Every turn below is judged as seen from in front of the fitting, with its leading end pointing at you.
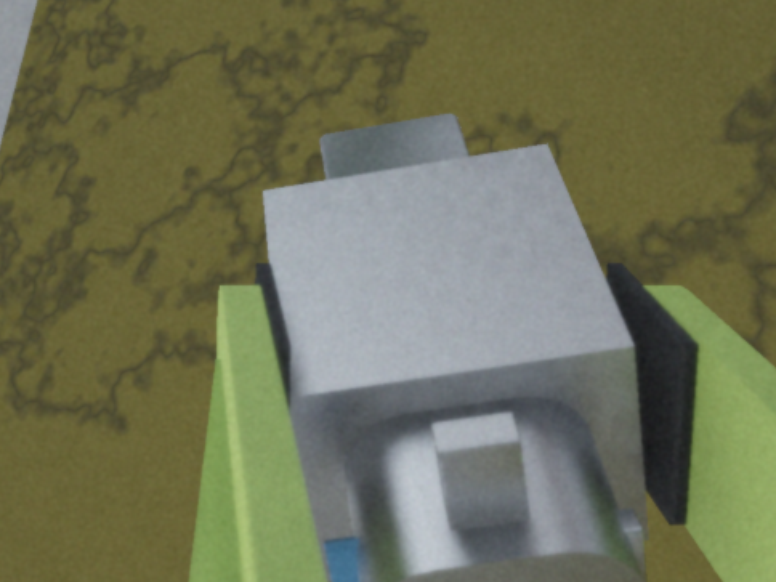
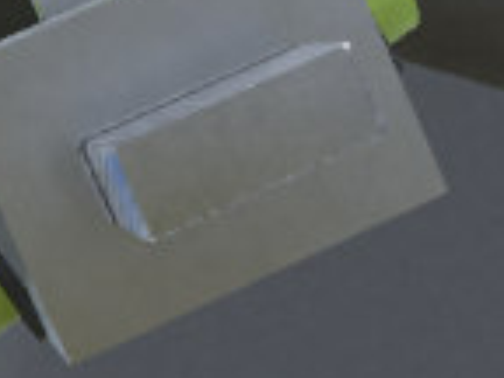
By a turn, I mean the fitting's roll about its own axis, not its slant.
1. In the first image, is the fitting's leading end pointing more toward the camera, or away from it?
away
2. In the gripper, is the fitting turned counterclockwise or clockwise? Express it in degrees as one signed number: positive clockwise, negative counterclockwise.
12
